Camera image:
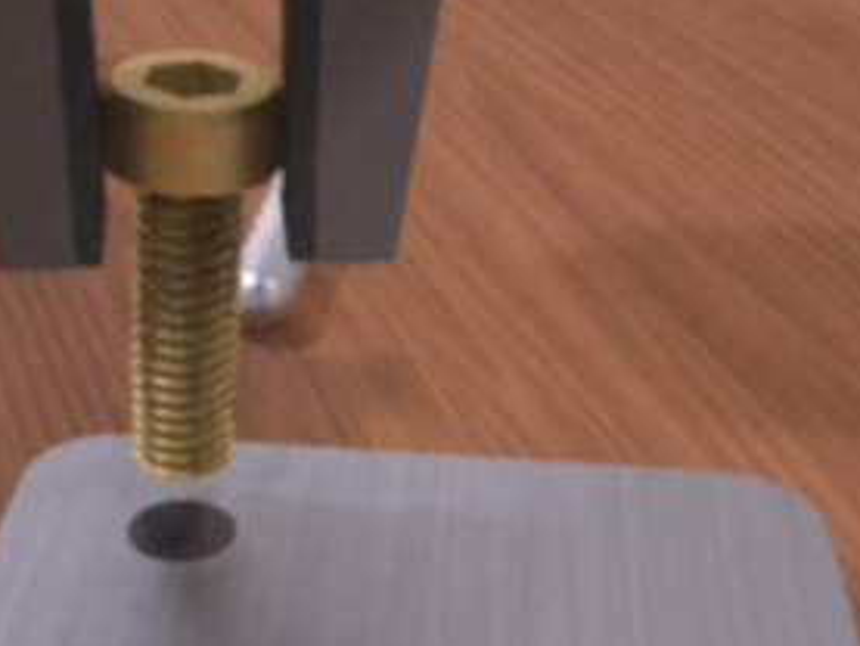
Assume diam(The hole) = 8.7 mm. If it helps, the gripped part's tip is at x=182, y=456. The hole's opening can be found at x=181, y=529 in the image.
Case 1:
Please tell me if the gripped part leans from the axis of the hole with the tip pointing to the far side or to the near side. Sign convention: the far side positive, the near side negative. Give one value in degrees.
1.1
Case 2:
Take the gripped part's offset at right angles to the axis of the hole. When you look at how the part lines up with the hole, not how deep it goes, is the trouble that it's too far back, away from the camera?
Yes
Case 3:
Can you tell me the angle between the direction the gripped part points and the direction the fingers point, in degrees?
3.5 degrees
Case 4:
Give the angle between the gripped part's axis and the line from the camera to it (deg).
57.3 degrees
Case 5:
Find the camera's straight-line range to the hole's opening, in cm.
12.2 cm
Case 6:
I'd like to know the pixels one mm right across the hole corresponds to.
12.8
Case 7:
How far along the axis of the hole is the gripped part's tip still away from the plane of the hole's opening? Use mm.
5 mm
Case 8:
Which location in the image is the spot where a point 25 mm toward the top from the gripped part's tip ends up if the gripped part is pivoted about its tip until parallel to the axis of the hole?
x=169, y=138
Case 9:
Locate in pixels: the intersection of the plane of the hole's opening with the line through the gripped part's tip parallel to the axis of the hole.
x=184, y=505
